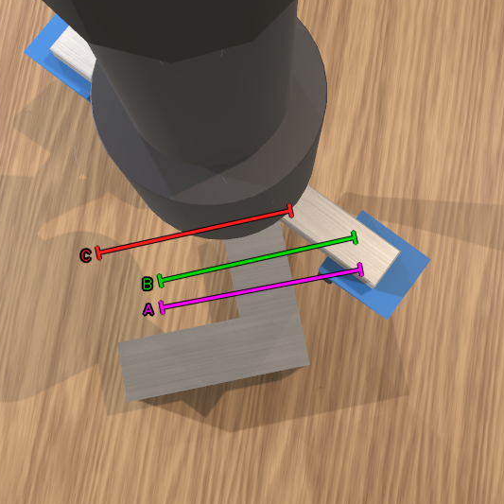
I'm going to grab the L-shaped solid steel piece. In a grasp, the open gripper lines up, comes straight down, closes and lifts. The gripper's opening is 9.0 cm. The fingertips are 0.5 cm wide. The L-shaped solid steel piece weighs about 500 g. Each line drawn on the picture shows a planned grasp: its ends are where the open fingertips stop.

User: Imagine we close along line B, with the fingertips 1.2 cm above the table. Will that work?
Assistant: Yes.
